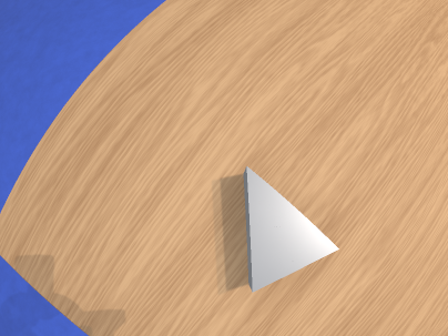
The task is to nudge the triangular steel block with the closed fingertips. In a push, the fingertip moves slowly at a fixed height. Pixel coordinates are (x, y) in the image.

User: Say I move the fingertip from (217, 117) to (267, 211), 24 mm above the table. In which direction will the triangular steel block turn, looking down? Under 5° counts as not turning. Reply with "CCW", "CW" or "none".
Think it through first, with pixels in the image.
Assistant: In the image, it goes mostly down.
The center of mass is at (277, 235).
The push's line passes through the center of mass.
Pushing down, through the center of mass, slides it with almost no turn.
Answer: none
